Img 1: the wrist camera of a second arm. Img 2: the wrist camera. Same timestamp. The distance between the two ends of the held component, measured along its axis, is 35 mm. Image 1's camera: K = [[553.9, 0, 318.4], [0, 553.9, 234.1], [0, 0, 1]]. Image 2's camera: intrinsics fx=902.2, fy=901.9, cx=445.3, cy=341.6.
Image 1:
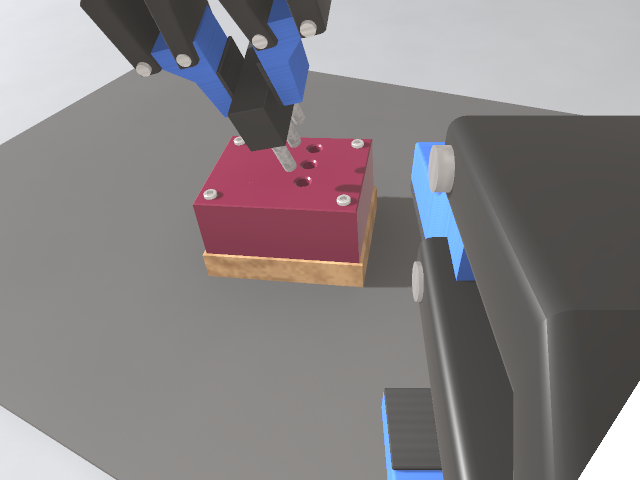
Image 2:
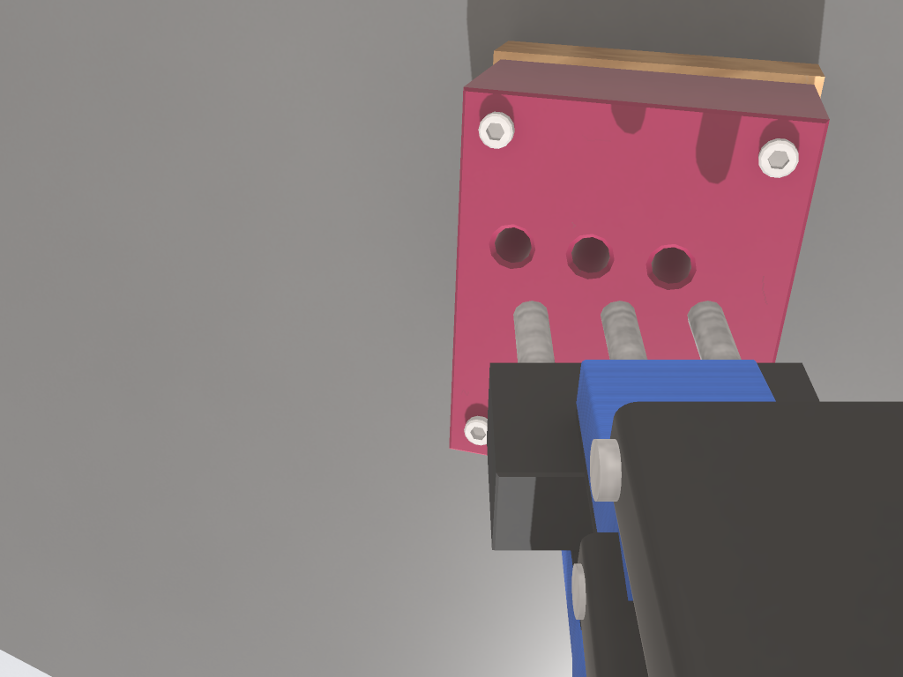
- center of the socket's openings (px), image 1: (308, 164)
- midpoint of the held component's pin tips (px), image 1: (295, 142)
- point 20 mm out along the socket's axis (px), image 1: (303, 119)
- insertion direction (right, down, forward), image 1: [0.08, 0.76, 0.64]
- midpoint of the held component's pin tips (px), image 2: (617, 314)
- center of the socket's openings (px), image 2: (589, 256)
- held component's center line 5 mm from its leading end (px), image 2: (623, 337)
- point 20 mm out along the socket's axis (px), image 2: (569, 310)
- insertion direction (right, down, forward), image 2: [0.27, -0.43, 0.86]
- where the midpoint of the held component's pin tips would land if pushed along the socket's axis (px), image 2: (627, 278)
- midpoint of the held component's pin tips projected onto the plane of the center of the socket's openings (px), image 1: (299, 172)
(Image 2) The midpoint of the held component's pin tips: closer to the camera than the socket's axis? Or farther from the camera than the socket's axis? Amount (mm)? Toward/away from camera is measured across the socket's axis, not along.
farther, 2 mm
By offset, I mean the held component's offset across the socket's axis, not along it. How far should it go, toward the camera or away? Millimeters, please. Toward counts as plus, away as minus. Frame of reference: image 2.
+2 mm
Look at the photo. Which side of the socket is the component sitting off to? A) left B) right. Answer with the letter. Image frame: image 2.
B
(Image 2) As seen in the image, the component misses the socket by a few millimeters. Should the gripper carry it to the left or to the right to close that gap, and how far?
To the left, 6 mm
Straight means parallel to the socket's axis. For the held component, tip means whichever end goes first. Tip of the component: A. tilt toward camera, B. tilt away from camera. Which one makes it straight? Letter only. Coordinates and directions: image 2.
B
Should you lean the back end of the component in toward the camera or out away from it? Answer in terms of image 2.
toward
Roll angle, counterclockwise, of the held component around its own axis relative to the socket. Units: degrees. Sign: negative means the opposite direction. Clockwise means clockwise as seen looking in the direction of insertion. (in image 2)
0
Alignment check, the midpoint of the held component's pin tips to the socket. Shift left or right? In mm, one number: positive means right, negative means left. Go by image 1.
4
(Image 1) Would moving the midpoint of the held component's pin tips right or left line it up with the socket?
right
